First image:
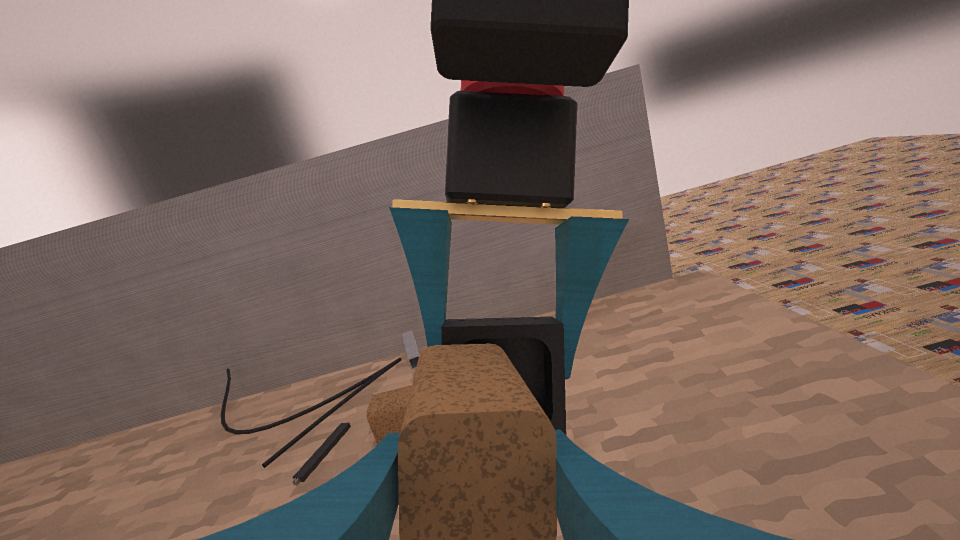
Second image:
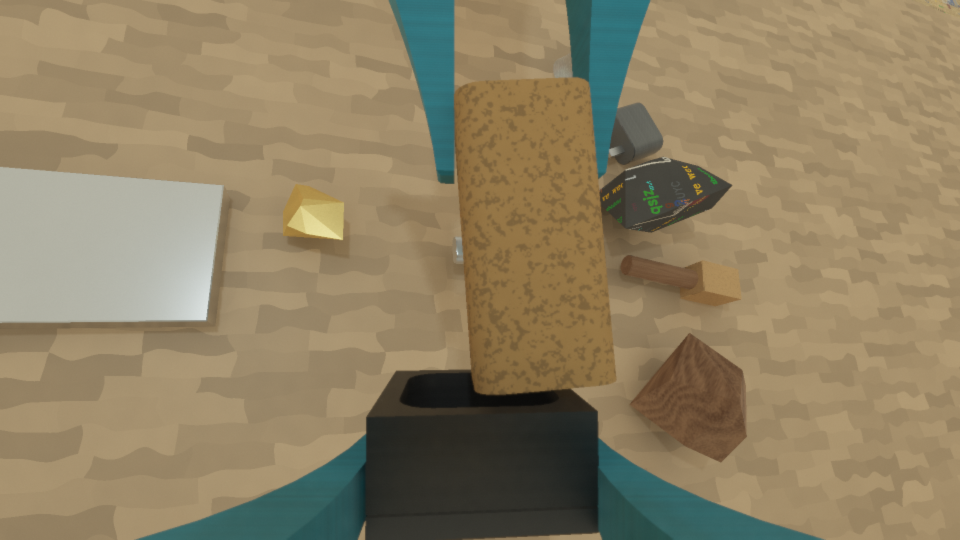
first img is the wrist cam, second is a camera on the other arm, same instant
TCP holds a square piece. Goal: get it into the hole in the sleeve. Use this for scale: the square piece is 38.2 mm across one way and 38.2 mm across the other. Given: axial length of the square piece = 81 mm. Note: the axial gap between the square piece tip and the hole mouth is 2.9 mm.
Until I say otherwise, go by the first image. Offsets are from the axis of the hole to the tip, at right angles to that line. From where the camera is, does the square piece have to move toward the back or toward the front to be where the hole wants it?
back

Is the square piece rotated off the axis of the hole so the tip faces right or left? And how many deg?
Left, 4°

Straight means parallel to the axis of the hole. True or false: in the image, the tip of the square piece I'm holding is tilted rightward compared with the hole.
False

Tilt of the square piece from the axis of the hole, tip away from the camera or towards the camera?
Towards
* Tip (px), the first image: x=463, y=388
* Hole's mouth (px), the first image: x=504, y=386
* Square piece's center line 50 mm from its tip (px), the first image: x=470, y=437
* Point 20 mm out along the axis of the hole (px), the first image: x=507, y=400
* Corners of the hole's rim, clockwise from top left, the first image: x=454, y=339, x=551, y=336, x=553, y=433, x=456, y=436
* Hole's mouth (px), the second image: x=476, y=386
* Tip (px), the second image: x=537, y=376
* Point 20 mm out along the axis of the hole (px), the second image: x=476, y=318
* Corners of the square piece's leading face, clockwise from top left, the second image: x=470, y=370, x=581, y=361, x=625, y=383, x=476, y=396
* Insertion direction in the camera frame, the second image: [0.00, 1.00, -0.04]
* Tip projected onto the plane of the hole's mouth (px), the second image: x=537, y=386
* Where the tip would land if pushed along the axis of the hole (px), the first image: x=463, y=386

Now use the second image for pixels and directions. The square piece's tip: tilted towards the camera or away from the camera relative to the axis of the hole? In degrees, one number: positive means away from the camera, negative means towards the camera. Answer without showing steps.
-1
